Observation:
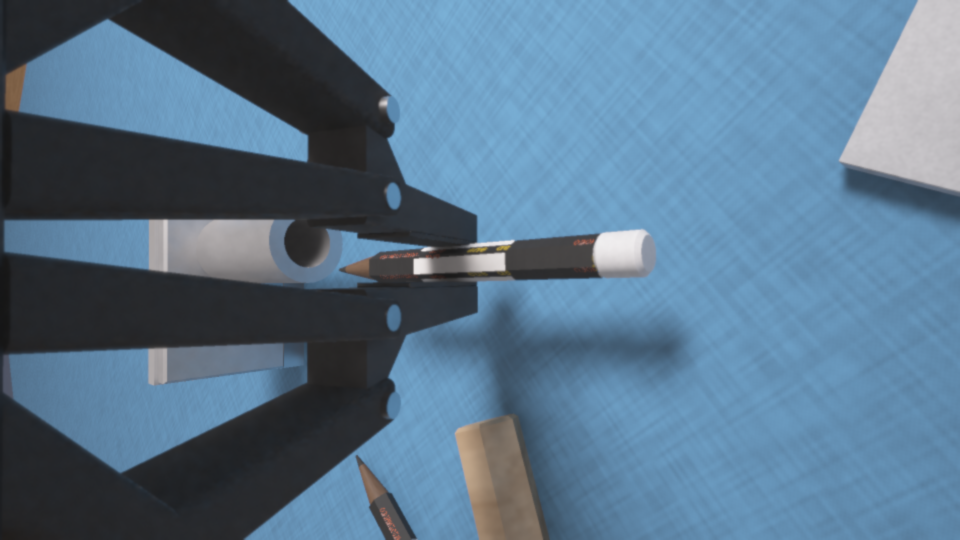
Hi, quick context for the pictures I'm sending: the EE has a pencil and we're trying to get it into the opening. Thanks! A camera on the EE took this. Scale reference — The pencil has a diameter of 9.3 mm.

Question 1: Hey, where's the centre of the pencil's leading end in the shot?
(339, 269)
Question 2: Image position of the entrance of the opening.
(307, 242)
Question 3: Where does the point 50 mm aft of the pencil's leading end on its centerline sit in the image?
(457, 263)
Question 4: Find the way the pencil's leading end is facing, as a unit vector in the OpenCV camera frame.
[-0.77, 0.03, 0.64]
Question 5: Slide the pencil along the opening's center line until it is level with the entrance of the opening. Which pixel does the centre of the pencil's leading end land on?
(321, 270)
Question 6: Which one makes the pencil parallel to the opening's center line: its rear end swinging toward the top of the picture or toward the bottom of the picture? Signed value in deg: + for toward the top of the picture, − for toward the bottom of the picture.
-1
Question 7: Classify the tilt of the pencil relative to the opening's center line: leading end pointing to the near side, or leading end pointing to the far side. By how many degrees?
Near side, 2°
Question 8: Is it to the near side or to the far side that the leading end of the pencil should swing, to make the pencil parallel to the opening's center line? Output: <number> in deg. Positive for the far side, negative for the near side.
2
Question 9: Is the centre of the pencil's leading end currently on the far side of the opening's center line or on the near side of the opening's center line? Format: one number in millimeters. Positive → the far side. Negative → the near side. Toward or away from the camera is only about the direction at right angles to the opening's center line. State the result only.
4
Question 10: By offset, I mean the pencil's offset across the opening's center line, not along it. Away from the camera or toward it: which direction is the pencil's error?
Away from the camera.
